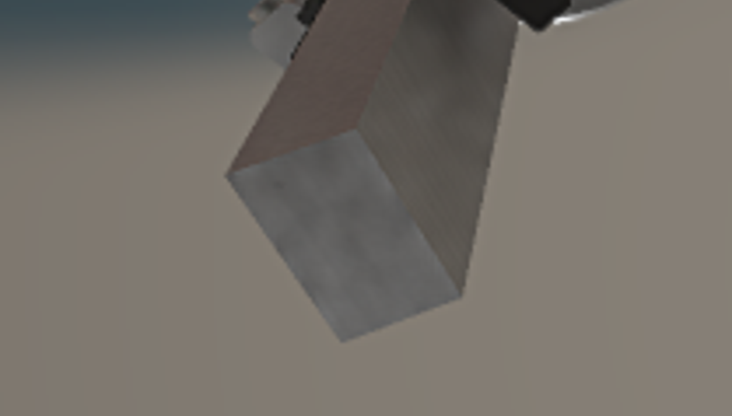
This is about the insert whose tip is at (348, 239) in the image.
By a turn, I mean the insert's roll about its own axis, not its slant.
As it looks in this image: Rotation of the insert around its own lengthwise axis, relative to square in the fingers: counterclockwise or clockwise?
clockwise

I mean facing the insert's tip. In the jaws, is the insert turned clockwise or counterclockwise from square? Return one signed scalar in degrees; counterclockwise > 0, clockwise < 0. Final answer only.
-22

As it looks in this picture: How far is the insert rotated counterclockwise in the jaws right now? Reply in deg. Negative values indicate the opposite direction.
-22
